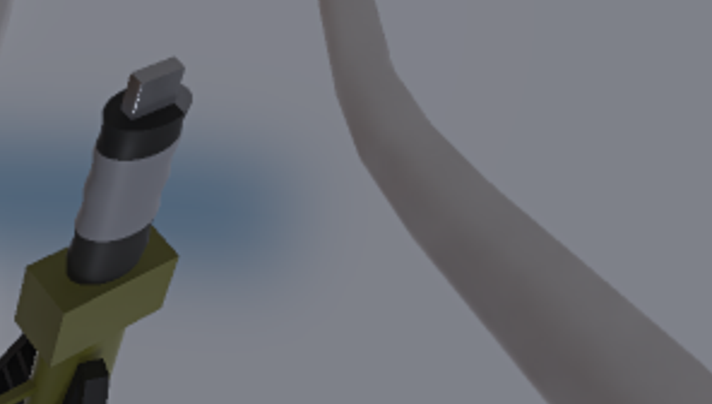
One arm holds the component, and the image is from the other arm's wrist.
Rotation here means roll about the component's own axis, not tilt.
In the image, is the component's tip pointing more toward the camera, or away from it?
Toward

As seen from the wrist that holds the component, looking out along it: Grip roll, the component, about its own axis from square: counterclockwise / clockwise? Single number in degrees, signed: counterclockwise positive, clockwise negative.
-16

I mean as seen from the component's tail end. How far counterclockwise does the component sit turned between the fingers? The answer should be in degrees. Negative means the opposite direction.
-16
